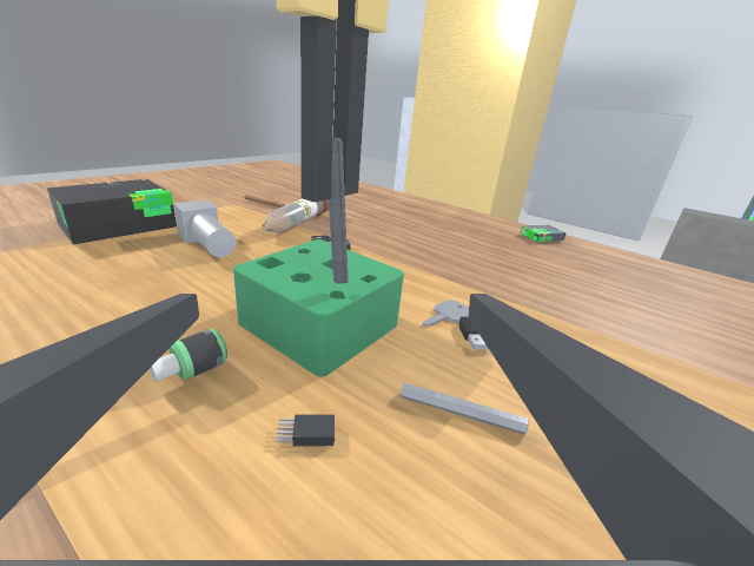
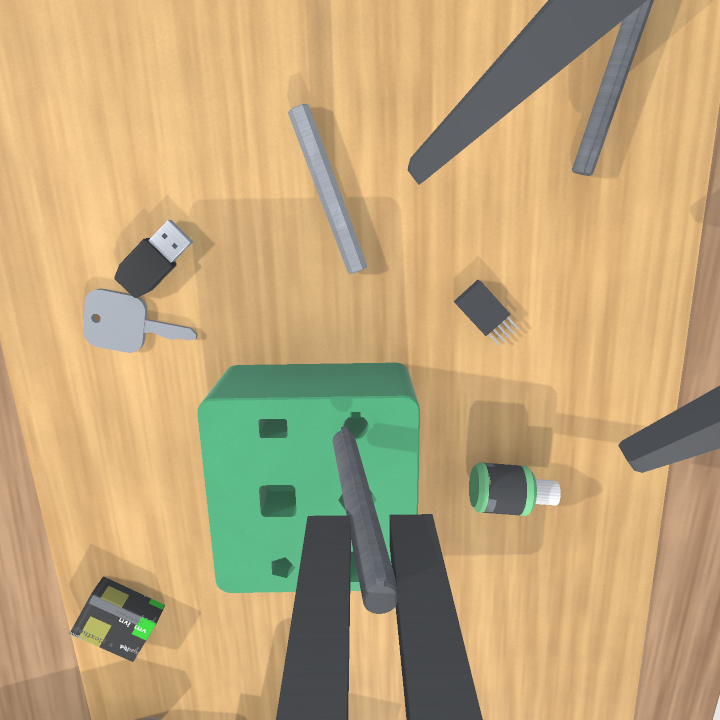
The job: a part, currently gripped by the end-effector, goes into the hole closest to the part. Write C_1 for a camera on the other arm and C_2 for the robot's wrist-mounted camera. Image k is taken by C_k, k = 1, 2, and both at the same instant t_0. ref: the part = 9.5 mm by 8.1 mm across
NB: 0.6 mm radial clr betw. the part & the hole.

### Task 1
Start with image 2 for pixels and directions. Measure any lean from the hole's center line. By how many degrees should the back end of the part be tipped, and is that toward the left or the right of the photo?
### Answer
7°, toward the left.
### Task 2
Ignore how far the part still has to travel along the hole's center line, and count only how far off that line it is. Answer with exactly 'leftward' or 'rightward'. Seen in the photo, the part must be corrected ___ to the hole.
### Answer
rightward
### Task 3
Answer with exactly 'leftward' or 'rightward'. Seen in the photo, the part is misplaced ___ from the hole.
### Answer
leftward
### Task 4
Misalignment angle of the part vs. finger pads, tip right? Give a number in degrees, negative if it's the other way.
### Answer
-7
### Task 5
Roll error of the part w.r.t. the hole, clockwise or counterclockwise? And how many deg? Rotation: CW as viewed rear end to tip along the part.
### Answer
0 deg
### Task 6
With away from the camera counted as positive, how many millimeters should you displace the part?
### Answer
-2 mm
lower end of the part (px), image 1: [340, 280]
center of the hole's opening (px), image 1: [336, 294]
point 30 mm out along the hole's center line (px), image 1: [339, 247]
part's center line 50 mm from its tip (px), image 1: [335, 199]
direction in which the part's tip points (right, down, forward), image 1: [0.02, 0.85, 0.53]
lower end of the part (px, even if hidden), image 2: [343, 439]
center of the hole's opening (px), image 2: [356, 427]
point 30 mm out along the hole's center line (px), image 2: [356, 465]
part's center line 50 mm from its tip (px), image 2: [362, 519]
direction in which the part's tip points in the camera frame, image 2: [-0.13, -0.29, 0.95]
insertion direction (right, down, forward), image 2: [-0.01, -0.28, 0.96]
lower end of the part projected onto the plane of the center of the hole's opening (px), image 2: [344, 431]
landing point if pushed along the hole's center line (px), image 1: [339, 291]
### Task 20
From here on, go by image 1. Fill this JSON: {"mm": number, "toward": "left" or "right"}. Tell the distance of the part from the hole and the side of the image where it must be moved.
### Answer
{"mm": 2, "toward": "left"}
